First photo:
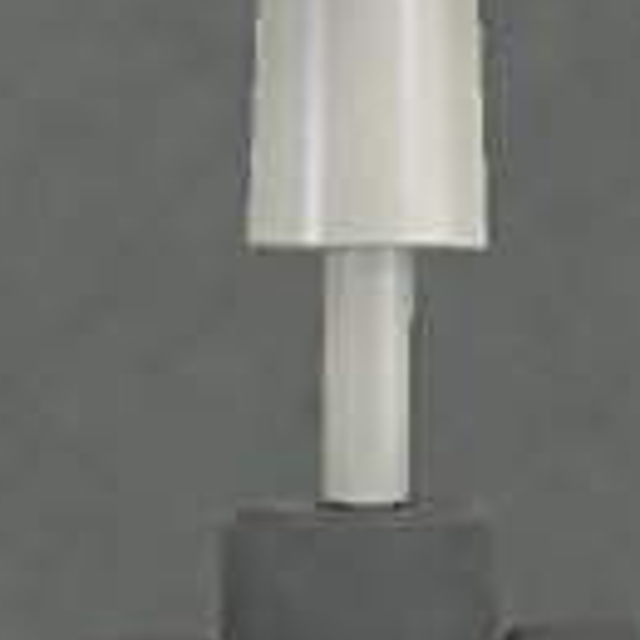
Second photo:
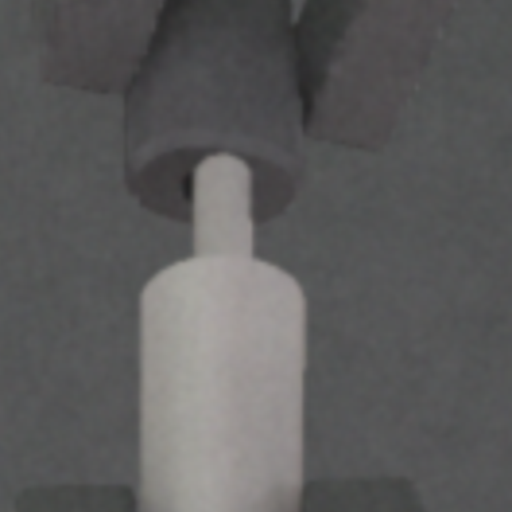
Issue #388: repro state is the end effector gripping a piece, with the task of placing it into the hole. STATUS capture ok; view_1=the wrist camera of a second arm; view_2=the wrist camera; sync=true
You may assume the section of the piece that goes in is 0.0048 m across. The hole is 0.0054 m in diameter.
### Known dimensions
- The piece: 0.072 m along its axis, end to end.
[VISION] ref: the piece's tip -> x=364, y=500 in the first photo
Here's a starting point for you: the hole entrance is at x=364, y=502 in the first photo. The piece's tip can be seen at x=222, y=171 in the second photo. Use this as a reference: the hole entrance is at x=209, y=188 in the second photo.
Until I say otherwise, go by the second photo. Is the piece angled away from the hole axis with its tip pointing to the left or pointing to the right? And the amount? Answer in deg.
Right, 1°

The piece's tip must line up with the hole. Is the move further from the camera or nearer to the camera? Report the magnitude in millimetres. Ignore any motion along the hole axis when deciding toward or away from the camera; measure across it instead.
Further, 3 mm

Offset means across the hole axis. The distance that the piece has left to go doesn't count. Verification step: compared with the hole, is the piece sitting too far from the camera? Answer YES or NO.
NO

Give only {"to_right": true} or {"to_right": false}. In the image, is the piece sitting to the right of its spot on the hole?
{"to_right": true}

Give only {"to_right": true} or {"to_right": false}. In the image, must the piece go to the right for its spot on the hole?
{"to_right": false}

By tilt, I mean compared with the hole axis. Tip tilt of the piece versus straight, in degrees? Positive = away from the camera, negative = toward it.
+3°

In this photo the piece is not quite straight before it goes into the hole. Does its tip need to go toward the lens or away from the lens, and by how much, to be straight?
Toward the lens, 3°
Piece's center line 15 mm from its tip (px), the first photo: x=367, y=233
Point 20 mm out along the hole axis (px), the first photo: x=352, y=157
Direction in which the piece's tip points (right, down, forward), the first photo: [0.00, 0.99, 0.11]
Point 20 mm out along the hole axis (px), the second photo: x=214, y=386
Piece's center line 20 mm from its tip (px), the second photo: x=222, y=364
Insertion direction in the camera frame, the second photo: [0.02, -0.88, 0.47]
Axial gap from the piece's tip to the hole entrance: 0 mm
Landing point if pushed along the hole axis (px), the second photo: x=222, y=168
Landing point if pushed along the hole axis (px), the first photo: x=365, y=505
